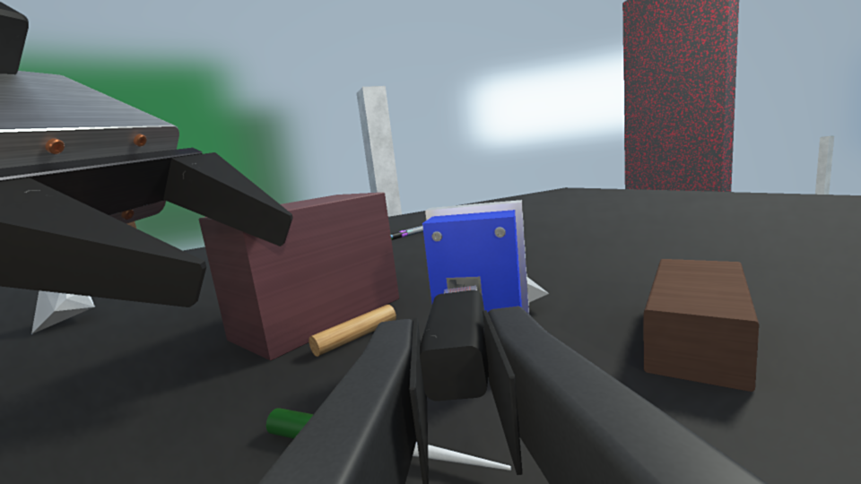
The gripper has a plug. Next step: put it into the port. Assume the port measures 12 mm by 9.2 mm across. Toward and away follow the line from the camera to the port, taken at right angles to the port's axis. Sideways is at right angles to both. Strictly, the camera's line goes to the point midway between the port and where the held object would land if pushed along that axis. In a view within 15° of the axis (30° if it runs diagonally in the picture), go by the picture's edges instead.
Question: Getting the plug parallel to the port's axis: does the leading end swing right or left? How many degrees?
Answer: 6 degrees right
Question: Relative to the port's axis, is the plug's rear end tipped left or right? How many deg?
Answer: 6 degrees right
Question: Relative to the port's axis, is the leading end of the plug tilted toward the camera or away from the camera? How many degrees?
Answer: 2 degrees away
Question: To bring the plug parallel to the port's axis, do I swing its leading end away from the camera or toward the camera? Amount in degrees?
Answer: 2 degrees toward
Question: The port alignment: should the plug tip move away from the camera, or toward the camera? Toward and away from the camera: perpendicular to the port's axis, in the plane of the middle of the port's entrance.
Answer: Away
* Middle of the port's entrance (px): (464, 287)
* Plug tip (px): (461, 295)
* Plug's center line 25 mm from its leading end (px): (458, 325)
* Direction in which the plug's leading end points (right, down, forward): [0.12, -0.23, 0.97]
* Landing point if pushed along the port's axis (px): (466, 283)
